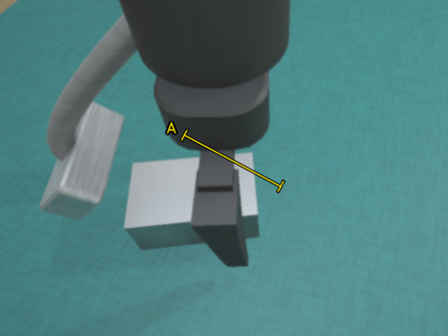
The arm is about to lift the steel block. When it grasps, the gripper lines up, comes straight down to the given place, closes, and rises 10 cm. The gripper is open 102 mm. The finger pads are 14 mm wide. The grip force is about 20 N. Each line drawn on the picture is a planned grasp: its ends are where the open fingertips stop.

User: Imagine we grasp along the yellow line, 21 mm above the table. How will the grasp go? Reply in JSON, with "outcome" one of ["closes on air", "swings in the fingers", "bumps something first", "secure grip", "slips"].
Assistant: {"outcome": "slips"}
